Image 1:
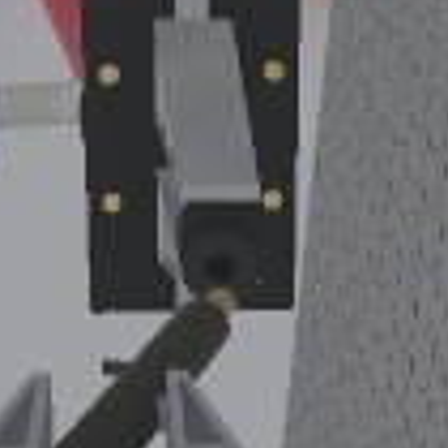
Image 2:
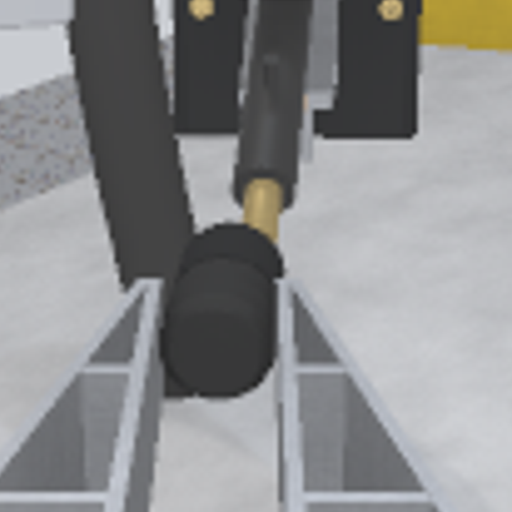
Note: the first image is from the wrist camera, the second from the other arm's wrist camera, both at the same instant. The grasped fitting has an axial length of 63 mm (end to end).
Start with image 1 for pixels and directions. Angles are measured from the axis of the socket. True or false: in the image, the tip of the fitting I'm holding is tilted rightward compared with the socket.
True

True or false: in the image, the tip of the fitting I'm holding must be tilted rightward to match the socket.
False

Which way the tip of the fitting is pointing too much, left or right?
It points too much to the right.

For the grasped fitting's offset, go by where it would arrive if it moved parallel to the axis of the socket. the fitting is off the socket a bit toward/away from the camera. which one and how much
away, 3 mm

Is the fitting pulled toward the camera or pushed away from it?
pushed

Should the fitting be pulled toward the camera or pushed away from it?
pulled
